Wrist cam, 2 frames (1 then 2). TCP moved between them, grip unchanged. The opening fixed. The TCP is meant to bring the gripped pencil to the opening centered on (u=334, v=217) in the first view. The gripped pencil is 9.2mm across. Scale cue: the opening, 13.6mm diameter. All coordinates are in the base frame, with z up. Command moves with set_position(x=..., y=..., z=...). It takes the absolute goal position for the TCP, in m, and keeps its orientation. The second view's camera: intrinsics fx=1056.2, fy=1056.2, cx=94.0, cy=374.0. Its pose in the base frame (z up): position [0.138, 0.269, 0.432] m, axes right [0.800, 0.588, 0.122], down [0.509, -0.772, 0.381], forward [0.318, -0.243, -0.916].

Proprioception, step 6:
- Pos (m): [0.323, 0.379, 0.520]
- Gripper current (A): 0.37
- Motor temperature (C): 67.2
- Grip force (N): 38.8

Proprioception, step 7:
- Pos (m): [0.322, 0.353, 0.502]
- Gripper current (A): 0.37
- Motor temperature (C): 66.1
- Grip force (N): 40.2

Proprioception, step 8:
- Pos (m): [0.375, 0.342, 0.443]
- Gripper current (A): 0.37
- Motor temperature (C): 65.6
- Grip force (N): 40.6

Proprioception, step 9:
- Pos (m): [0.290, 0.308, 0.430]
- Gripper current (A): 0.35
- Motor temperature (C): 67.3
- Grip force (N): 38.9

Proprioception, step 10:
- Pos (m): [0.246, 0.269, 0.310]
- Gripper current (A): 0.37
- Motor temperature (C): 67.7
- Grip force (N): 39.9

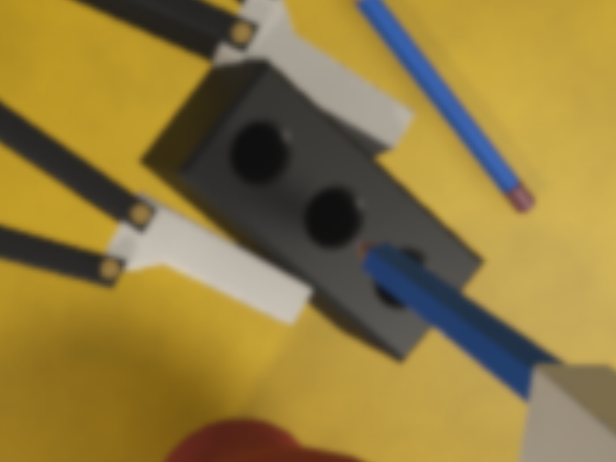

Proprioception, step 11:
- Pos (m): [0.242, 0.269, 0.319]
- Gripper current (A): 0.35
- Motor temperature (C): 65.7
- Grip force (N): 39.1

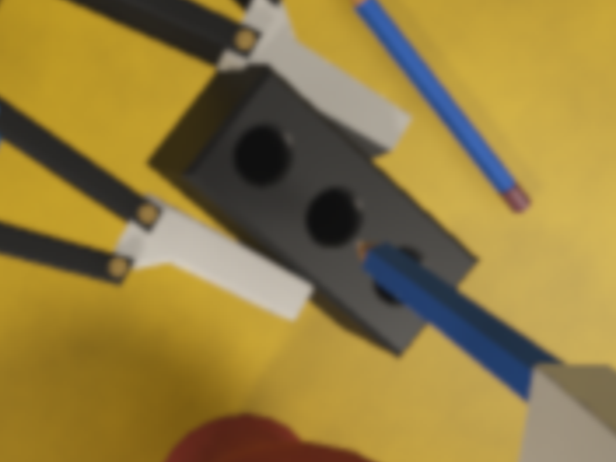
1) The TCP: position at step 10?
[0.246, 0.269, 0.310]

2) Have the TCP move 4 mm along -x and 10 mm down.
set_position(x=0.238, y=0.269, z=0.309)
